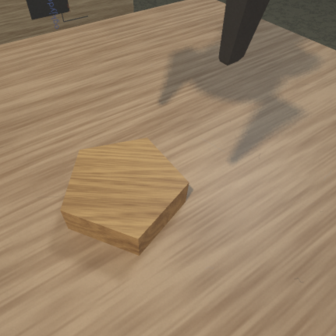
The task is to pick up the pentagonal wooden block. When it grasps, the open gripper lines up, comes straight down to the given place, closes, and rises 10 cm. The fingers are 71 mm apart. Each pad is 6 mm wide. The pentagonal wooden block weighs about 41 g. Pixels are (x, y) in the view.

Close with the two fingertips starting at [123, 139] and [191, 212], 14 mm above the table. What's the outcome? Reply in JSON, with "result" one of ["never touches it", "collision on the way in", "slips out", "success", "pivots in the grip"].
{"result": "success"}
